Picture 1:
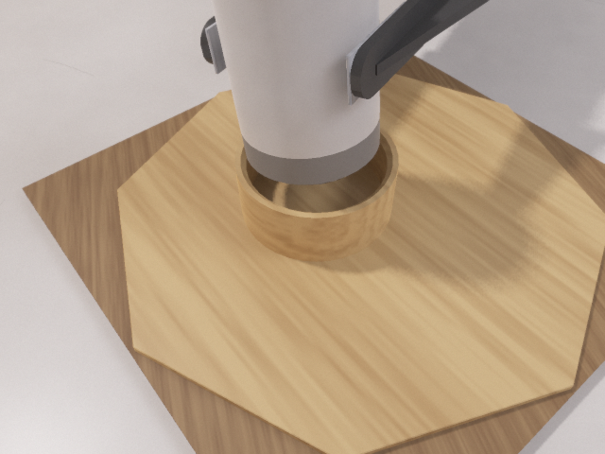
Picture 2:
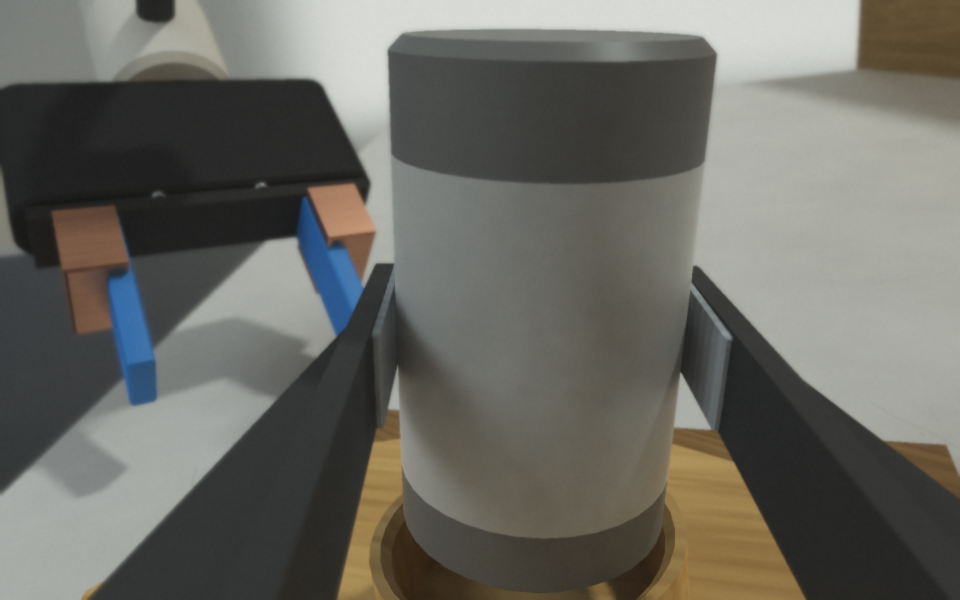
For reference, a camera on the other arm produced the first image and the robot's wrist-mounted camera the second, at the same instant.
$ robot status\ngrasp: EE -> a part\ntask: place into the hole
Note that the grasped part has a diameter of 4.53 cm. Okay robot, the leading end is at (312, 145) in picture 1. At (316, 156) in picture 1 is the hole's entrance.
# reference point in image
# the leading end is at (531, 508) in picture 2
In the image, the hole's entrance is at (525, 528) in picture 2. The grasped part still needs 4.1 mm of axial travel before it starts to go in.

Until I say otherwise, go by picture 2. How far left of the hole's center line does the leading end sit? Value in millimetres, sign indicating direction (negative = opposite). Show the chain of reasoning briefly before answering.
Leading end at (531, 508), hole at (525, 528)
Gap along the axis ≈ 4.1 mm
Pushed straight in, it lands at (533, 527)
Its miss has a component of 8.3 px right
Scale that way ≈ 5.57 px/mm
Offset = 8.3 / 5.57 = 1.5 mm
Final answer: -1.5
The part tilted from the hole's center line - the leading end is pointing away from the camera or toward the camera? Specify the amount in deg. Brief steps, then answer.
If it were straight, the part would be seen about 55° from end-on
It's seen about 53° from end-on
Its upper end leans 55 - 53 = 2° toward the camera, so its leading end points away from the camera
Final answer: away, 2°
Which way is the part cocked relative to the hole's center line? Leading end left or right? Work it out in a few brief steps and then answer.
Leading end at (531, 508)
50 mm back along its center line: (542, 238)
If it were straight, that would be at (501, 237)
The difference has a component of 40.0 px right
At about 6.48 px/mm, that's 40.0 / 6.48 = 6.2 mm
Its upper end leans asin(6.2 / 50) = 7° that way, so its leading end points left
Final answer: left
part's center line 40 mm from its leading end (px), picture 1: (299, 32)
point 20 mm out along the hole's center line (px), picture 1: (316, 109)
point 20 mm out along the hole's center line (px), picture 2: (513, 430)
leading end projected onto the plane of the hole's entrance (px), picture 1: (312, 154)
